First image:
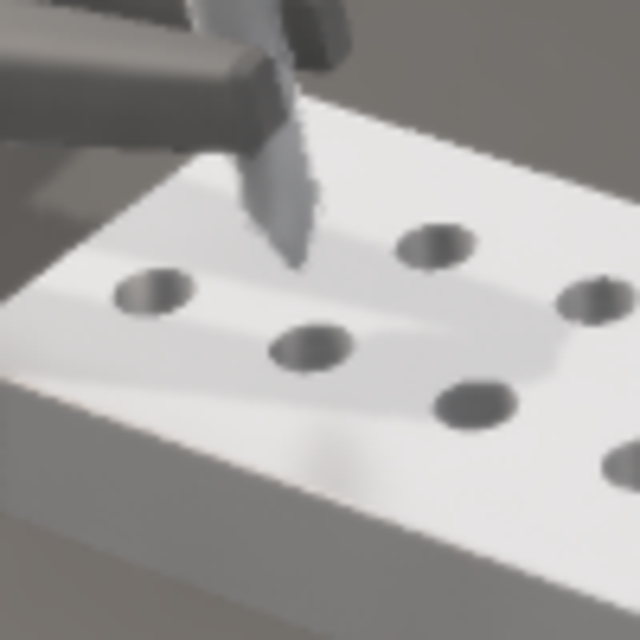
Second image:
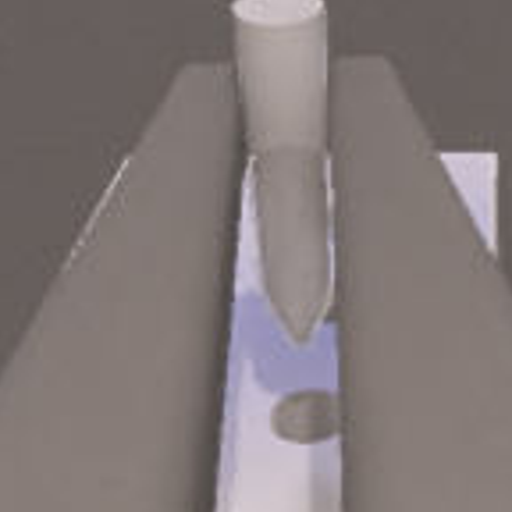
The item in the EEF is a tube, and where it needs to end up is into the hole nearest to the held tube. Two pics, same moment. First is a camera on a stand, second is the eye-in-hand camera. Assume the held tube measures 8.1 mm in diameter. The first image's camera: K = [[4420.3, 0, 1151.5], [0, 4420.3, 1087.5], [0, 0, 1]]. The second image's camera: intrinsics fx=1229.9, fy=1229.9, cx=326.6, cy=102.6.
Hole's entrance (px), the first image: [312, 347]
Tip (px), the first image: [298, 270]
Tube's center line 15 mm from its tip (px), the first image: [266, 141]
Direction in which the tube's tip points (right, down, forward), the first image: [0.07, 0.69, 0.72]
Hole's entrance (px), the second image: [309, 415]
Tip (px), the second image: [300, 344]
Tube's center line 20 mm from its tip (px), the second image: [289, 176]
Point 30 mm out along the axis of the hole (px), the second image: [279, 168]
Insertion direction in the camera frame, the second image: [0.09, 0.89, 0.44]
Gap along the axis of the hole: 9.2 mm
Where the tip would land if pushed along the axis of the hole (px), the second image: [309, 414]
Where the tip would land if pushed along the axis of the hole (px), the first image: [313, 348]
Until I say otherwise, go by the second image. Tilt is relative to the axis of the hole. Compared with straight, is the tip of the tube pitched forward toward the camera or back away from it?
The tip is pitched back away from the camera.
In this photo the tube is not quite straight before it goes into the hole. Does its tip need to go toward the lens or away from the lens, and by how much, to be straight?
Toward the lens, 2°
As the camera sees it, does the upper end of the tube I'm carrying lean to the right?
Yes
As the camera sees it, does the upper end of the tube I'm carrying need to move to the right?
No
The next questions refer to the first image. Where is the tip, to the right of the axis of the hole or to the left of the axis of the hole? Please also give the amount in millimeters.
Right, 0.1 mm
